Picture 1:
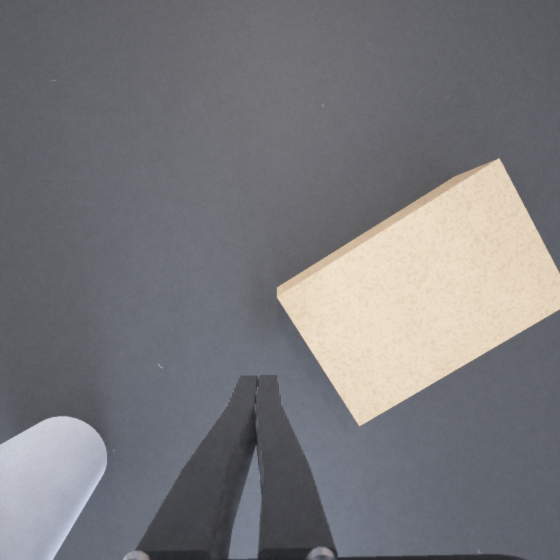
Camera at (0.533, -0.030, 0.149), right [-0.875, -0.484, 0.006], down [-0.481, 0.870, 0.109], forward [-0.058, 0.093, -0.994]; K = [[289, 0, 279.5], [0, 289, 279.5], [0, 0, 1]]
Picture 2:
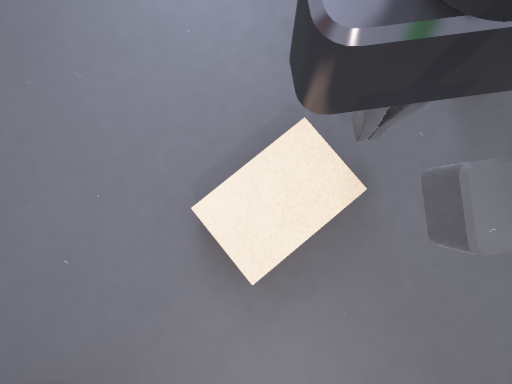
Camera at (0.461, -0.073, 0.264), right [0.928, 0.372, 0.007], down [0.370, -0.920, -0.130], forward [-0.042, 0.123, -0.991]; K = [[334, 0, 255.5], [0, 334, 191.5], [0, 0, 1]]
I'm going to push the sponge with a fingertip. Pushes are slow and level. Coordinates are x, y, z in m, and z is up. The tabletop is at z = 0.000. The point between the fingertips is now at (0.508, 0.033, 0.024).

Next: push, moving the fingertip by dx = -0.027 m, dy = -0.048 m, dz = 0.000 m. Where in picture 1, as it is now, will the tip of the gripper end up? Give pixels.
(362, 332)

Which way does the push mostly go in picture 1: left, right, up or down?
right

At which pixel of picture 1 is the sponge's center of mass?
(410, 293)

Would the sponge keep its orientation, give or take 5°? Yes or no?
Yes

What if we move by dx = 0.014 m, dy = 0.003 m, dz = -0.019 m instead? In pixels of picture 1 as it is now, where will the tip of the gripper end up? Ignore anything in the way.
(235, 368)

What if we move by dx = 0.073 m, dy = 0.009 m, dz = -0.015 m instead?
(122, 326)

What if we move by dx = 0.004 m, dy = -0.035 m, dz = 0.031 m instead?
(292, 348)
